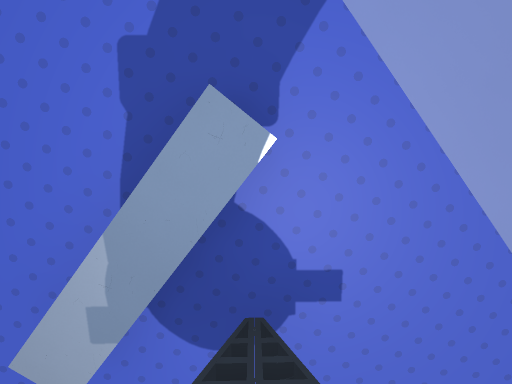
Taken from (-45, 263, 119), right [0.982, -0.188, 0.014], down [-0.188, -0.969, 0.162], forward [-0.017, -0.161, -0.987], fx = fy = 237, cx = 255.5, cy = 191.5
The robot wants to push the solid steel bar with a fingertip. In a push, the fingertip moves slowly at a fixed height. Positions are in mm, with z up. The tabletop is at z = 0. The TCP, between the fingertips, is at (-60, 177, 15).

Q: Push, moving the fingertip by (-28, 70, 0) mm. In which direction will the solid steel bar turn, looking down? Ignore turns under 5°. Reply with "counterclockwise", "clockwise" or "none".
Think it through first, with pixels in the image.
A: The push goes from (254, 332) to (164, 207).
In the image, it goes mostly up.
The center of mass is at (144, 250). Projected to the push's height, it's at (141, 253).
The push's line passes right of the center of mass.
Pushing up, right of the center of mass, turns it counterclockwise.
Answer: counterclockwise
